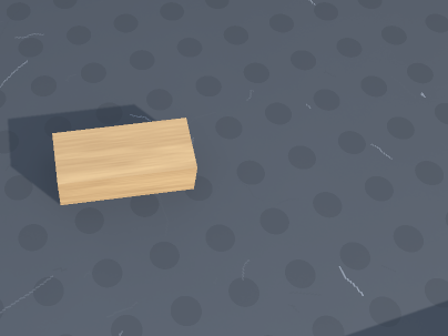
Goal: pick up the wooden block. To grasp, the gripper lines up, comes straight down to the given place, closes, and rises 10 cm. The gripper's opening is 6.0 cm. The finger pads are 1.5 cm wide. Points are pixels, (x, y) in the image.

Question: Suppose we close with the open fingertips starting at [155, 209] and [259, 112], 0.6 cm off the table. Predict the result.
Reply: A finger catches its edge, and pushes it aside.
